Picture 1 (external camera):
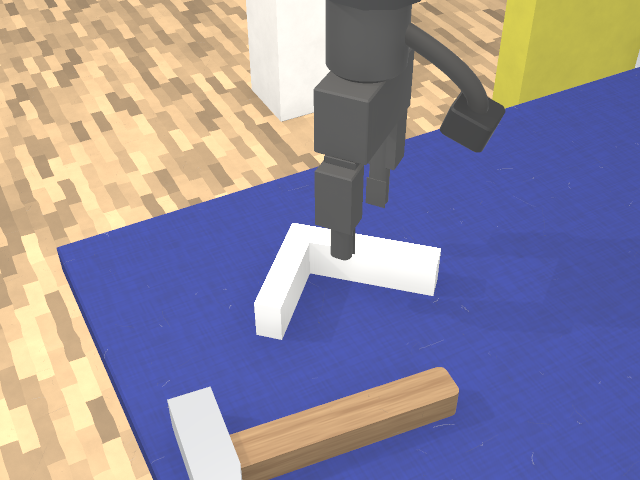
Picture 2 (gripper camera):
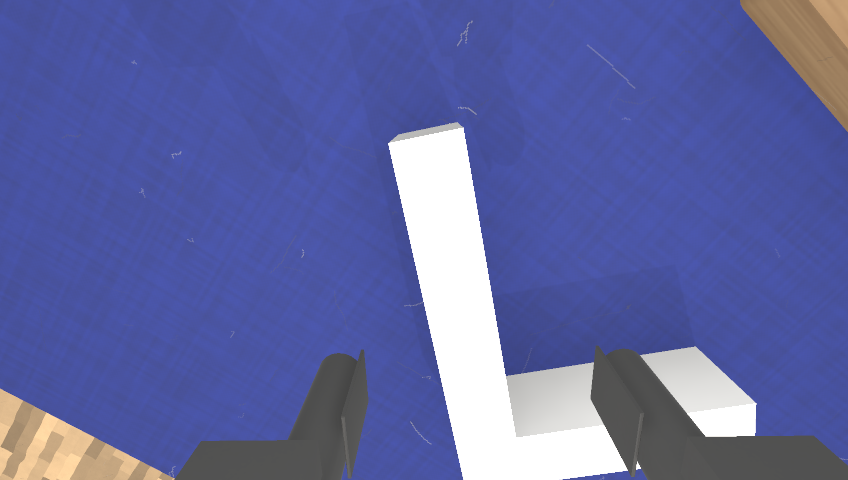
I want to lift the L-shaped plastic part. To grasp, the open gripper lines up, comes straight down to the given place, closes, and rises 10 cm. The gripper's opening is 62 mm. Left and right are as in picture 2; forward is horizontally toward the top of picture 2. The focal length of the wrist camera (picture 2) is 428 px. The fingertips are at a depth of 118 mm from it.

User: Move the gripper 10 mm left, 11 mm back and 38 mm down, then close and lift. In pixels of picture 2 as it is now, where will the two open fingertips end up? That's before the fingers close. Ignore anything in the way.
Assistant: [357, 337] and [525, 334]

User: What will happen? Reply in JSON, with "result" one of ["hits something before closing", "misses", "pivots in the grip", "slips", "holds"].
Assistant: {"result": "holds"}
